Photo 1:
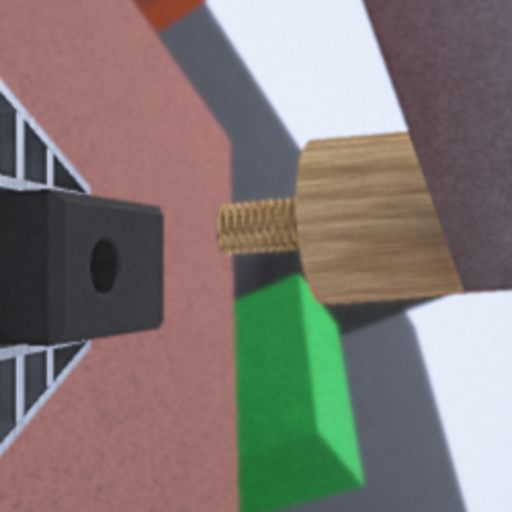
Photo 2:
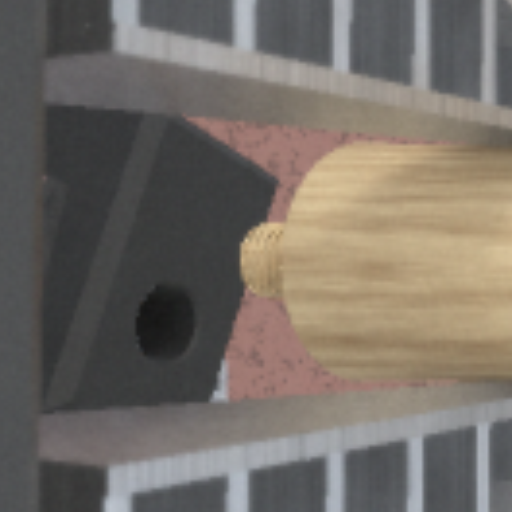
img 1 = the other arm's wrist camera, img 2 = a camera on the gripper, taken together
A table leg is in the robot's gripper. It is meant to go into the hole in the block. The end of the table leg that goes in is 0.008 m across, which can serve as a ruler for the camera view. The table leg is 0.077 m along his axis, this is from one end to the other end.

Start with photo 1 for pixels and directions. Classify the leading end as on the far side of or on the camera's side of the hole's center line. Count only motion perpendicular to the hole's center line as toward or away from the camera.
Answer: Far side
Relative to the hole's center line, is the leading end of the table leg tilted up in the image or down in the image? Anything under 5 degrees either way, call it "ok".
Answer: ok
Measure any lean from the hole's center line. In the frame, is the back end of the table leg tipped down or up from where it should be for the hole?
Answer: up
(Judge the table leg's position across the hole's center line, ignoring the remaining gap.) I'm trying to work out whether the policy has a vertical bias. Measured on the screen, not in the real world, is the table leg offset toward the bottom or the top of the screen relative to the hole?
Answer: Top
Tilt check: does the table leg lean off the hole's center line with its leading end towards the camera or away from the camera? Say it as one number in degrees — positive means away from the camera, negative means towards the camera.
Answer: -1
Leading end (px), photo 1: [224, 229]
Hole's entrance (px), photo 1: [106, 266]
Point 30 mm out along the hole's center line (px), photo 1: [294, 266]
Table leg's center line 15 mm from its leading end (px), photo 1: [323, 221]
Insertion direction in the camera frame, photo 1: [-0.85, 0.00, 0.52]
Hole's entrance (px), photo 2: [169, 324]
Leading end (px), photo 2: [265, 260]
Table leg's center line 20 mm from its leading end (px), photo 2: [410, 262]
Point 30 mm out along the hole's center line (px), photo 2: [374, 341]
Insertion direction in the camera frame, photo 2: [-0.86, -0.03, 0.50]
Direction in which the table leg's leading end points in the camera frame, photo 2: [-0.84, 0.00, 0.54]
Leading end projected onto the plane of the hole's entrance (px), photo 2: [150, 254]
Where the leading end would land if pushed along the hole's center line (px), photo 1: [124, 232]
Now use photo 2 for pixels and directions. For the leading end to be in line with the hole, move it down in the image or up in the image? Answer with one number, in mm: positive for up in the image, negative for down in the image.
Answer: -7.6
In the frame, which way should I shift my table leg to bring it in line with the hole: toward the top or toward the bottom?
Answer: bottom
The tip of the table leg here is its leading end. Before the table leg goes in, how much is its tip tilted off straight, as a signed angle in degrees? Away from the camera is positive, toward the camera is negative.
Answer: +3°
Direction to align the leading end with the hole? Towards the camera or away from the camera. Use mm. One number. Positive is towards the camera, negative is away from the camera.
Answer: -3.6
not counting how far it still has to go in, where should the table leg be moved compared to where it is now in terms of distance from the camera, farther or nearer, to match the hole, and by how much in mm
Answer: farther, 3.6 mm
